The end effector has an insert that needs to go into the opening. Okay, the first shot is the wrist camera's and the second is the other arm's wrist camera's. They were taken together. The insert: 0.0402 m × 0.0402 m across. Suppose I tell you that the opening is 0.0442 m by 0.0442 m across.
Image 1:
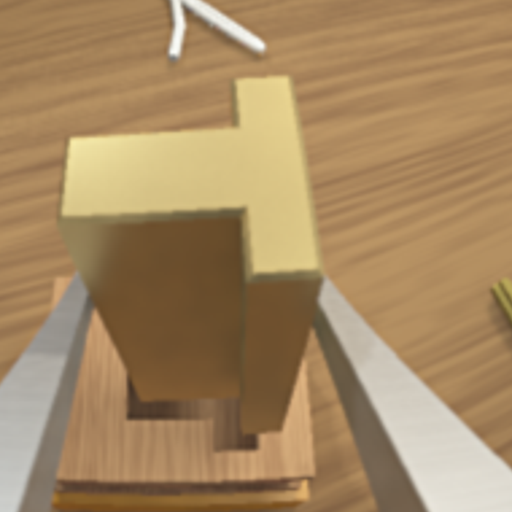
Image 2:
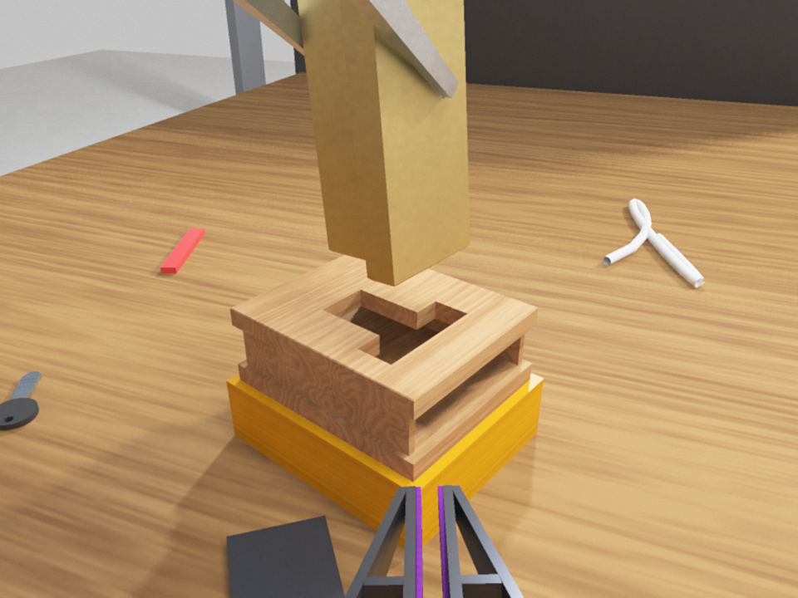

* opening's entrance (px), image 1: (191,389)
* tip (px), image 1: (209,372)
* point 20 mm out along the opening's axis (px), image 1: (193,371)
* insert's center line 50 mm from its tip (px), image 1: (200,304)
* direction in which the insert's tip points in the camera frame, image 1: [0.09, 0.62, 0.78]
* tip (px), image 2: (388,254)
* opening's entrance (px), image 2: (384,317)
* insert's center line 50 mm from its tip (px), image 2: (375,105)
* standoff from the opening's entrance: 27.8 mm
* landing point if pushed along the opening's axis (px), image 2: (389,324)
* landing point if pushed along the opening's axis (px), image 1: (205,397)
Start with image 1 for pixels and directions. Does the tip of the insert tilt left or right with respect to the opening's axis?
right
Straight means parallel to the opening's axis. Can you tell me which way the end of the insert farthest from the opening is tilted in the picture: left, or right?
Left
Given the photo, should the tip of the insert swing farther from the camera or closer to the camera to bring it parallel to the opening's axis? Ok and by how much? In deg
closer, 1 deg
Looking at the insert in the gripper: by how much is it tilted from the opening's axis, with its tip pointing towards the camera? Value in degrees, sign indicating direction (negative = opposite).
-1
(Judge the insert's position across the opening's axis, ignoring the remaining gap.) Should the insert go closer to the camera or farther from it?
Farther
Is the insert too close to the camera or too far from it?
Too close
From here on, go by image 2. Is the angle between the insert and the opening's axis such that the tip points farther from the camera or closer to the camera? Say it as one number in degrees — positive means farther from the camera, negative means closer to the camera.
-3
